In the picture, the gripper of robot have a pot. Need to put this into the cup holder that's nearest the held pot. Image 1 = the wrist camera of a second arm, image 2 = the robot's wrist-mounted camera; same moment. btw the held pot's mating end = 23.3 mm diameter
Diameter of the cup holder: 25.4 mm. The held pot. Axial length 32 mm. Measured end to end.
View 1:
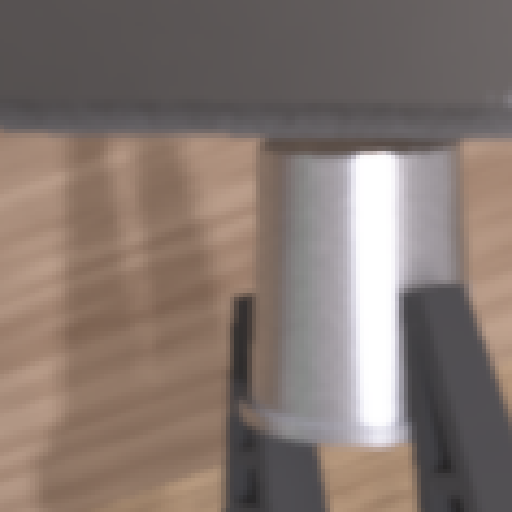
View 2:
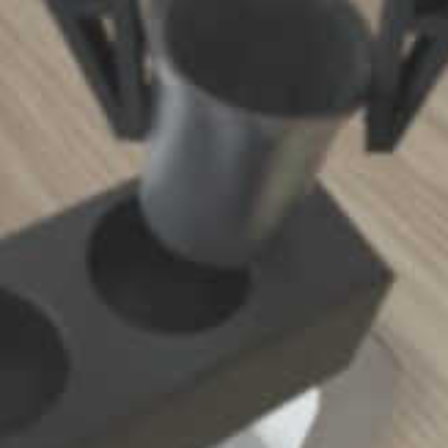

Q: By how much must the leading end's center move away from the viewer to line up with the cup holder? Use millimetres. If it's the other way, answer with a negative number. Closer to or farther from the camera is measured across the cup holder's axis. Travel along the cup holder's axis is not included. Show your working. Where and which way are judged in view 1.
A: View 1: leading end at (359, 141), cup holder at (335, 109)
View 2: leading end at (218, 204), cup holder at (172, 260)
Let g be the gap along the axis, d the offset away from view 1's camera, and s the offset to the right in view 1
s ≈ 2.8 mm
In view 1 it looks 3.6 mm out along the axis: 1.0 g - 0.02 d = 3.6
In view 2 it looks 5.7 mm across the axis (right is positive): 0.76 d - 0.65 s = 5.7
Solving: g = 3.8 mm, d = 9.9 mm
=> -9.9

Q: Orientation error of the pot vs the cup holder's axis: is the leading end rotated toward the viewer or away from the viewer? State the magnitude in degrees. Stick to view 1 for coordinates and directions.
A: Toward, 6 degrees
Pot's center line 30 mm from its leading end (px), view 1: (363, 391)
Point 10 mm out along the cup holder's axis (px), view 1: (333, 202)
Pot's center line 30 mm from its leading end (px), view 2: (261, 44)
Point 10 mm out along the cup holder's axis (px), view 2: (177, 221)
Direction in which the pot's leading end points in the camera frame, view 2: [-0.24, 0.44, 0.86]
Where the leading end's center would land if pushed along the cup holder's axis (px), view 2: (215, 219)
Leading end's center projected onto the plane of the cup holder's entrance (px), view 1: (360, 108)
